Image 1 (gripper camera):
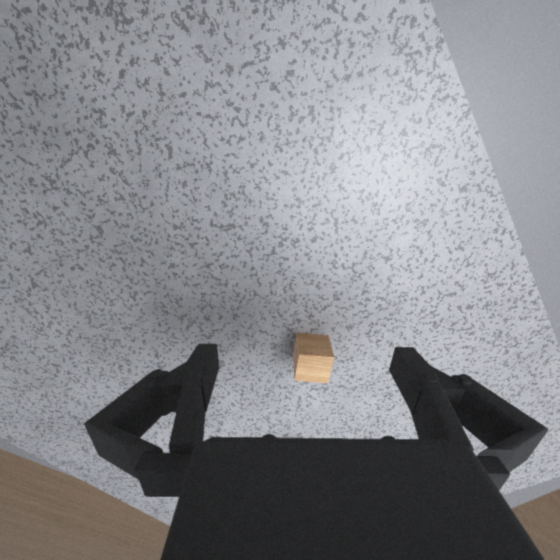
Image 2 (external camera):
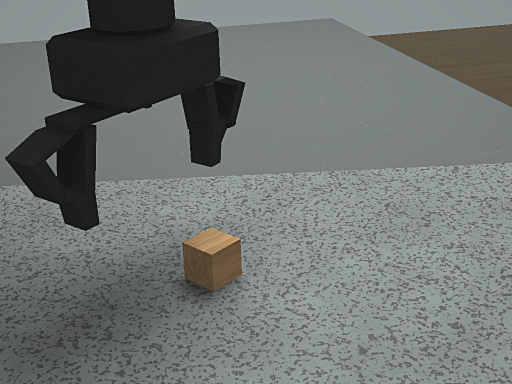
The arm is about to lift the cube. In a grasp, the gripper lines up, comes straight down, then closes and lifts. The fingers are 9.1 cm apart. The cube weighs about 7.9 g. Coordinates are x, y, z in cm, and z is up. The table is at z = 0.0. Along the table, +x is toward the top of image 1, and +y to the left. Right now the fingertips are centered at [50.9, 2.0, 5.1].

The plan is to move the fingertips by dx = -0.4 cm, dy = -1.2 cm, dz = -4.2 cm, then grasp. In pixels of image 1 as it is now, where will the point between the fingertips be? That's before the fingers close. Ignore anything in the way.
[316, 319]

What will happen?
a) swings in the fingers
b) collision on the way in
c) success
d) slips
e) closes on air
e

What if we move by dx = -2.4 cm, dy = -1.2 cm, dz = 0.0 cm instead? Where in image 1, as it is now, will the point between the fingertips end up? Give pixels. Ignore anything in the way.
[324, 390]

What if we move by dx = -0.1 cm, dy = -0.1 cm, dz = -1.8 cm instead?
[303, 337]
